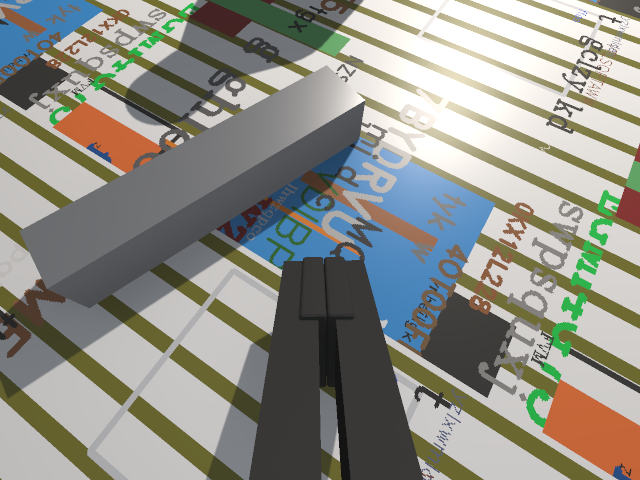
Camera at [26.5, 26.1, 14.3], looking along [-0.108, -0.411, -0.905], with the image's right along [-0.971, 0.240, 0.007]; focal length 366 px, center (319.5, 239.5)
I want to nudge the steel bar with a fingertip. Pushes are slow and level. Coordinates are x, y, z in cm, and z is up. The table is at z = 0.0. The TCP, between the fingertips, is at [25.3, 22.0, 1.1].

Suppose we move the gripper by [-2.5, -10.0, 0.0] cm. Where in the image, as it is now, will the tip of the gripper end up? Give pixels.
[323, 87]

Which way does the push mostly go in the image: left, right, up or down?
up

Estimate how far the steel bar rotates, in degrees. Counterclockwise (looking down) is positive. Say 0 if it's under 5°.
25

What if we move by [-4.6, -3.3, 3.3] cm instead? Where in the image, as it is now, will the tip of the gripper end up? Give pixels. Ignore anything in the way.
[429, 138]
